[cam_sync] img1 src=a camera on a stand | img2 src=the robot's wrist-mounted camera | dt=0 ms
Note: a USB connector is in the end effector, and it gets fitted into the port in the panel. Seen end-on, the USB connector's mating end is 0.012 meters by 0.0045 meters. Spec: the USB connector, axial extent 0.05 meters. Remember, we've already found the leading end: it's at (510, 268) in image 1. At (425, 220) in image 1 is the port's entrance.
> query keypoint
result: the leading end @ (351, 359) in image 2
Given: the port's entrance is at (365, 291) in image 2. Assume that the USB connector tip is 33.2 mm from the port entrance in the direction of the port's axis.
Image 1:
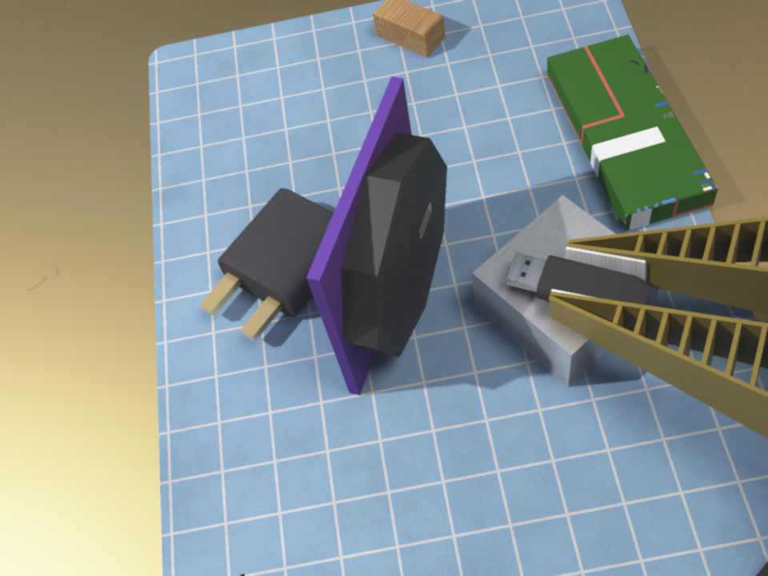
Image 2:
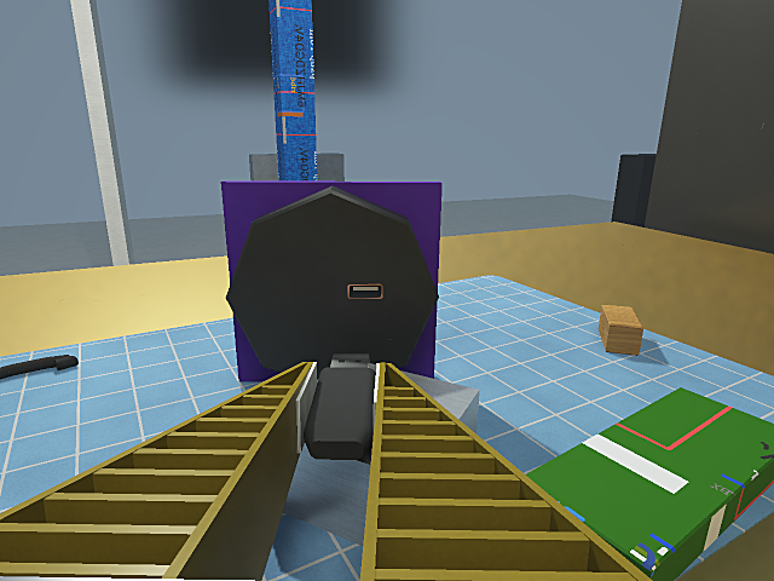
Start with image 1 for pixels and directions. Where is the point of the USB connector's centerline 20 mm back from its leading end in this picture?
(563, 281)
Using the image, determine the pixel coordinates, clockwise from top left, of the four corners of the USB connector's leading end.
(515, 251), (515, 258), (505, 284), (505, 278)
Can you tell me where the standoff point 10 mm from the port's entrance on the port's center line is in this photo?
(451, 225)
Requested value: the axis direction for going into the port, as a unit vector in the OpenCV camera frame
[-0.94, -0.21, 0.26]
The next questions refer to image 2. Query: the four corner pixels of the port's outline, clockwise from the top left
(349, 285), (381, 285), (381, 297), (349, 297)
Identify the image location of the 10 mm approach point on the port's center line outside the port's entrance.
(365, 299)
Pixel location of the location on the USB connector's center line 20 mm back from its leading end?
(346, 389)
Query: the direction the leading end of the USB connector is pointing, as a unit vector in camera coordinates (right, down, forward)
[0.00, -0.31, 0.95]
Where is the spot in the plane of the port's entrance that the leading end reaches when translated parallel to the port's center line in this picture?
(353, 323)
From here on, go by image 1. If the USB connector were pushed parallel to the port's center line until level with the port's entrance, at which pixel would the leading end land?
(424, 250)
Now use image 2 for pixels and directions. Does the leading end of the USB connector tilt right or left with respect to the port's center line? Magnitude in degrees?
3 deg right
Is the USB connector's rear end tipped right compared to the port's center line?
no
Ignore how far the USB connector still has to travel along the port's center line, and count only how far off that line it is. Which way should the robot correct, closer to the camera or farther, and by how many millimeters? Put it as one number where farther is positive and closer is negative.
-13 mm
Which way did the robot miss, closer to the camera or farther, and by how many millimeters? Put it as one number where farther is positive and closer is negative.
+13 mm
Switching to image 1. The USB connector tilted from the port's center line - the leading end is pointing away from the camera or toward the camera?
away
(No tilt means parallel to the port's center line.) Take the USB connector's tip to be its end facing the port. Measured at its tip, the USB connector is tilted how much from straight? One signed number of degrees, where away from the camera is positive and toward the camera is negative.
+2°
